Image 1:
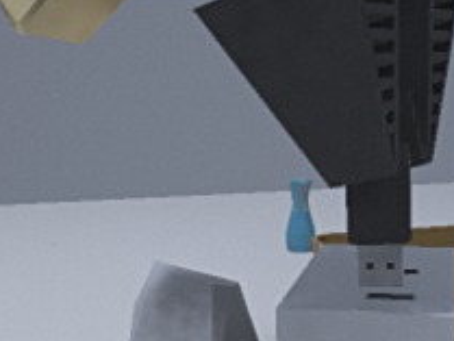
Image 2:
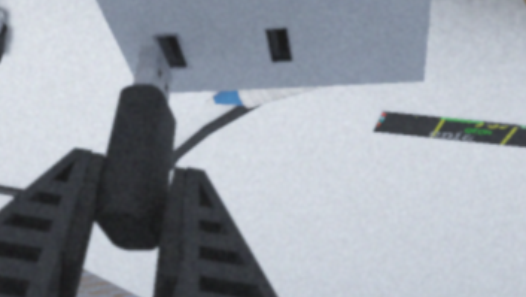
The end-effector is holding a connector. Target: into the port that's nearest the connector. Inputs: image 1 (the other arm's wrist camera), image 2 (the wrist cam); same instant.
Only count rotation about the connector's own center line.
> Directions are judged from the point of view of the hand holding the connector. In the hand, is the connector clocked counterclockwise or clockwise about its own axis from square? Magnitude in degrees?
Counterclockwise, 23°
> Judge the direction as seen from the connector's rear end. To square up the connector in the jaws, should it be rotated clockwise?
Yes
